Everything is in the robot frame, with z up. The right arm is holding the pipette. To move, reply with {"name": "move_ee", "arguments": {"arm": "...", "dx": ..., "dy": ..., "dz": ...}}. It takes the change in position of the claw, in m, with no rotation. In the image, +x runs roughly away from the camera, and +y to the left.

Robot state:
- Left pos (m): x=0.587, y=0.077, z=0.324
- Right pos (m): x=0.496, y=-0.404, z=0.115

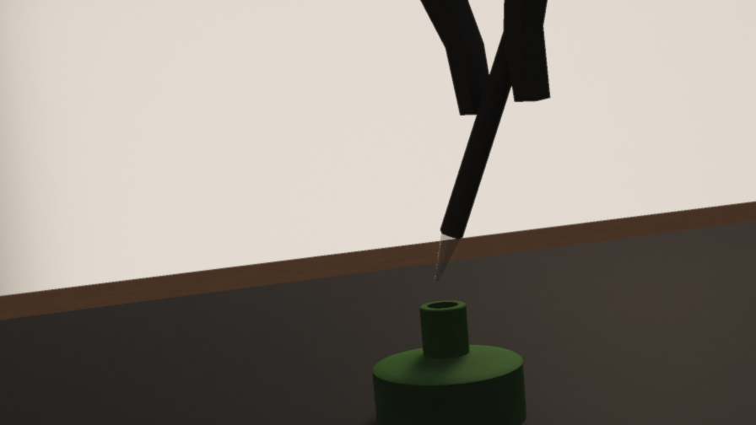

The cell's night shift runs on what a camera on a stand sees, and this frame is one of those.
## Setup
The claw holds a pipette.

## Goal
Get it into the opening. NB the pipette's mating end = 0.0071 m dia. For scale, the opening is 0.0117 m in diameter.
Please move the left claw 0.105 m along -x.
{"name": "move_ee", "arguments": {"arm": "left", "dx": -0.105, "dy": 0.000, "dz": 0.000}}
